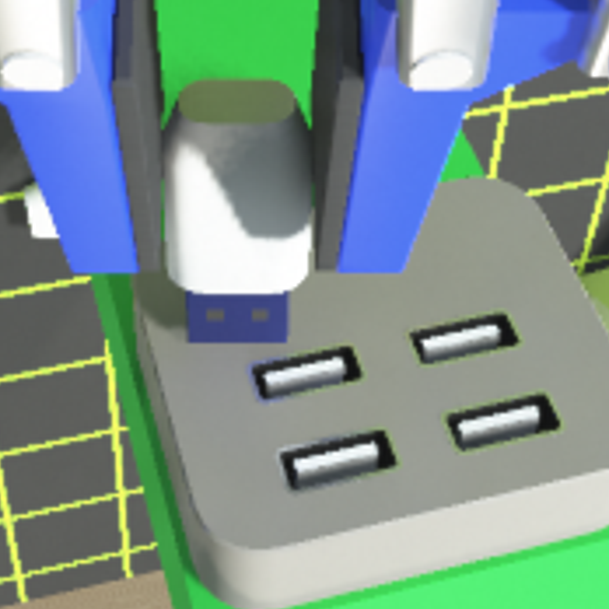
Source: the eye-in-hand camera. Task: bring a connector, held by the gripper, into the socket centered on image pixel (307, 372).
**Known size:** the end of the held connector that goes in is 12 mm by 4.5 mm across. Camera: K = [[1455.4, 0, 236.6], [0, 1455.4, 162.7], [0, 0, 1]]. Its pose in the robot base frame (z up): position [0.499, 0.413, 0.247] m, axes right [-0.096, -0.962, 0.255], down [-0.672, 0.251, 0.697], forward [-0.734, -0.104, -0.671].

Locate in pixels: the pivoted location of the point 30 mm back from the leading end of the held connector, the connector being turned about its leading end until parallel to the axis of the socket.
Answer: (237, 157)

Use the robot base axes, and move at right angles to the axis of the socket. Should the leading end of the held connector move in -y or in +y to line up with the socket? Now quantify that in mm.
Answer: -y, 6.6 mm

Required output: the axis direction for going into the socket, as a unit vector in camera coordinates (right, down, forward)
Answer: [0.00, 0.69, 0.72]

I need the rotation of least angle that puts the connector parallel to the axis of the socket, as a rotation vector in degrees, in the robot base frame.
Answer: [0, -1, 0]

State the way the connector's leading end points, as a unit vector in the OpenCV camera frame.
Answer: [0.00, 0.70, 0.71]

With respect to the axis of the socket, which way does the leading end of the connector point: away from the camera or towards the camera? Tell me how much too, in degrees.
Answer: Towards, 0.8°

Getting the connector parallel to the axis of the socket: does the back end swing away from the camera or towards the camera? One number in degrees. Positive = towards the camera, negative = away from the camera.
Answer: 0.8

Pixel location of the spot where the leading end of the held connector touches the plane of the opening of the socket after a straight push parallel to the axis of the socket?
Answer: (237, 336)

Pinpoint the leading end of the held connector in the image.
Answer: (237, 329)

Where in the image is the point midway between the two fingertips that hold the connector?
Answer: (237, 181)

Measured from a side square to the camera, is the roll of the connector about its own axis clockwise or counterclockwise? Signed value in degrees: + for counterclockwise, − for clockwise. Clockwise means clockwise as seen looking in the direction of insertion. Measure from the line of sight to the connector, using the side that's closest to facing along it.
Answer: -0.2

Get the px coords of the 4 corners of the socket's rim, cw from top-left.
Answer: (250, 366), (351, 344), (364, 378), (261, 401)

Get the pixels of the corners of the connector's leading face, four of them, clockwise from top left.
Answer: (188, 315), (286, 315), (287, 344), (187, 344)

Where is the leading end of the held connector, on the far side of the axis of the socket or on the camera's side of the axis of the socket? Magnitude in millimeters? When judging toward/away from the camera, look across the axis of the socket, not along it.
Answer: Far side, 5.0 mm

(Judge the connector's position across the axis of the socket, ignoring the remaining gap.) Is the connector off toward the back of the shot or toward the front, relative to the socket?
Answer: Toward the back

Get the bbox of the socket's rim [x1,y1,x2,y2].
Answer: [250, 344, 364, 401]

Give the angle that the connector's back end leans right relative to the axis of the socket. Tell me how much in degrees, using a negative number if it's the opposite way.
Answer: -0.2

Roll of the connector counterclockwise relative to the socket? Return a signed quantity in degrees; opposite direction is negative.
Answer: -14.8
